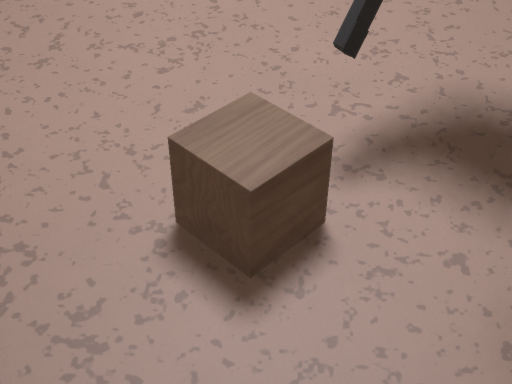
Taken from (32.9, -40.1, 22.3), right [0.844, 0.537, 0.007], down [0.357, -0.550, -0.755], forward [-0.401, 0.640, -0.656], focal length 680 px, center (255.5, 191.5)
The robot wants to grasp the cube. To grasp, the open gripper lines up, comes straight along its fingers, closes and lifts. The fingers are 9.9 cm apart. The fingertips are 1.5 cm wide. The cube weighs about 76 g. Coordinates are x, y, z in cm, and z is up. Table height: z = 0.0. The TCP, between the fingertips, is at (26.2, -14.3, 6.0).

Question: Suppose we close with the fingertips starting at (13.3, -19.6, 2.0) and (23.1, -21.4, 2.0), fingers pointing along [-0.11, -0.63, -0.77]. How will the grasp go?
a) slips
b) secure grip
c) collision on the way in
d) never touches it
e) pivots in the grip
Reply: b
